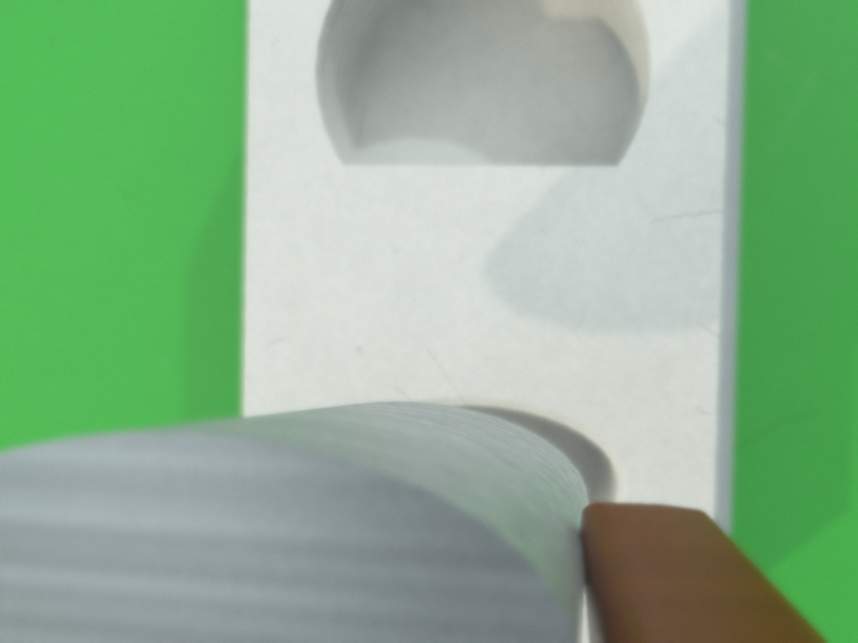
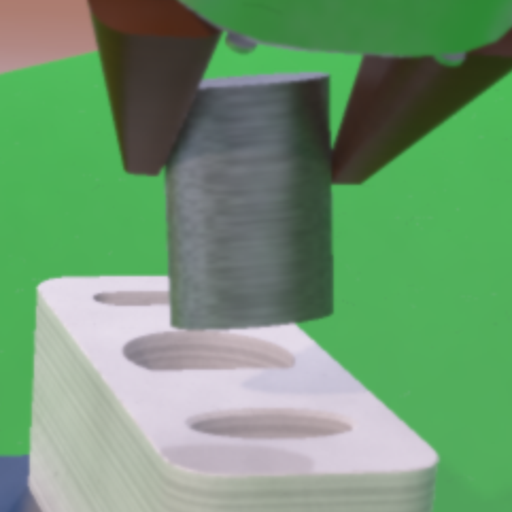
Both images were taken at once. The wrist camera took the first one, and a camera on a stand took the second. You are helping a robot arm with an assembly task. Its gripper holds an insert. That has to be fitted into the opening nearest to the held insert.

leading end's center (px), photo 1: (407, 492)
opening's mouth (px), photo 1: (470, 481)
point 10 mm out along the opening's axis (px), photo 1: (464, 502)
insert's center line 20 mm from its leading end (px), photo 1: (342, 532)
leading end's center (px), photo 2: (252, 318)
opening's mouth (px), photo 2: (271, 423)
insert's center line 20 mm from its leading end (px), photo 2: (249, 210)
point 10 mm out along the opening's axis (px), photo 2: (275, 371)
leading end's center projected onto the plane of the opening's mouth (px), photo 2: (244, 418)
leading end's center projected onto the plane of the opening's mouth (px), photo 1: (430, 453)
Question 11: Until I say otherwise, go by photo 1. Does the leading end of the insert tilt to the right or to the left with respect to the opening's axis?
right
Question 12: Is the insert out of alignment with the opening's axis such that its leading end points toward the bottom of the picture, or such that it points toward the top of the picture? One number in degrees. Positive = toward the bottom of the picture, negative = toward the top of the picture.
5
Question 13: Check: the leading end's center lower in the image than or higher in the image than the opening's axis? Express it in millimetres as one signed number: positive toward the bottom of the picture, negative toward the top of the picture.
-2.9
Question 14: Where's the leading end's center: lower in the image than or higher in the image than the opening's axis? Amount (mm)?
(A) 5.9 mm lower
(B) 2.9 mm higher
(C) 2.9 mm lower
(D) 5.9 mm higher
B
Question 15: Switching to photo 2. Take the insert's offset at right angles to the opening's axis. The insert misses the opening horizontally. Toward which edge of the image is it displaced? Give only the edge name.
left
